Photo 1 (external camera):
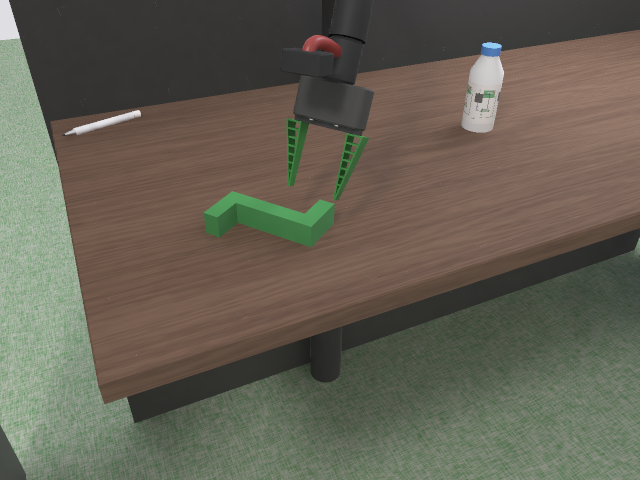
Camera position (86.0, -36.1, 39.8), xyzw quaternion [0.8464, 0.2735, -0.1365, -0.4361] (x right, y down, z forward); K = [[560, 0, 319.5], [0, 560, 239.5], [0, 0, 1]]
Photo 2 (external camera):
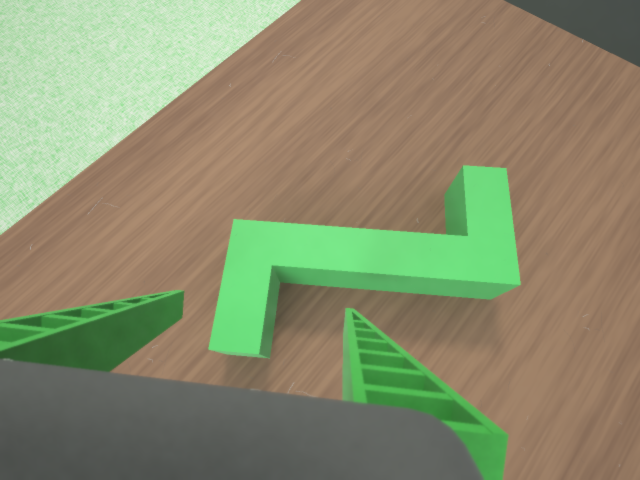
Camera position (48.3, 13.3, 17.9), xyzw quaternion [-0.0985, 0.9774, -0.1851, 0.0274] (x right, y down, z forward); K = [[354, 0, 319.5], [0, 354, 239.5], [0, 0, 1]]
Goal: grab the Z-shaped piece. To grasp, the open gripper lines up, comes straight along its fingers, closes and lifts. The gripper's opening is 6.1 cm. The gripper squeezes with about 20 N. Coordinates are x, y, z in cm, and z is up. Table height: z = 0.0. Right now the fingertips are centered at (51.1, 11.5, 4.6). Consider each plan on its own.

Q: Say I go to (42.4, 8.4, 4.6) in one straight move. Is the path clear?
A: Yes.

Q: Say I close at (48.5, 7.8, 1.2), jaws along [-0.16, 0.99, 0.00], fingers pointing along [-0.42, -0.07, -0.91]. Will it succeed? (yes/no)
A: yes

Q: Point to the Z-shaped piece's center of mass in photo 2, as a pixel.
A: (367, 260)

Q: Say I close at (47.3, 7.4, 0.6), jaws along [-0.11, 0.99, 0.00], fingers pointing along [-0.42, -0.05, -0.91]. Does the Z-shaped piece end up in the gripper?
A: Yes.

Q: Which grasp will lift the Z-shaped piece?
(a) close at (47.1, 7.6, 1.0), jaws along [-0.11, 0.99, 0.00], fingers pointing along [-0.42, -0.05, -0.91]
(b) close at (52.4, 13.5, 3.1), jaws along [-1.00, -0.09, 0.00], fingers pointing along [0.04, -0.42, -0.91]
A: (a)

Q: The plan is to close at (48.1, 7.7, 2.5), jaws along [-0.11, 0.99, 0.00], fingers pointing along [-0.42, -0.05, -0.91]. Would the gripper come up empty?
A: No.

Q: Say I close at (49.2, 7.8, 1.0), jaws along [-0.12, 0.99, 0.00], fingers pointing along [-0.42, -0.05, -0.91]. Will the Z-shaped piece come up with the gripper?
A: Yes.

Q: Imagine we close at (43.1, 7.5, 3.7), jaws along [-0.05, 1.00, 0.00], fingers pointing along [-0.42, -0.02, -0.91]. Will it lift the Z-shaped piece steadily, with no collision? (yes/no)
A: no

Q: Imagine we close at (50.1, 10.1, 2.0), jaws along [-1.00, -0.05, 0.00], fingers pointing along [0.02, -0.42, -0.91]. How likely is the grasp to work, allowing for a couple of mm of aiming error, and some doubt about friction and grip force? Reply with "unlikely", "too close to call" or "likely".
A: unlikely

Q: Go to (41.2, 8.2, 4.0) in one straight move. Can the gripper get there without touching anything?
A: Yes.

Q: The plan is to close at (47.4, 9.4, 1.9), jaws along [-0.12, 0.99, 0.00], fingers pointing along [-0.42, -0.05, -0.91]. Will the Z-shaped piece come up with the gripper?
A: Yes.

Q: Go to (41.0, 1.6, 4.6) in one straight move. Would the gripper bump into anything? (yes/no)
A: no
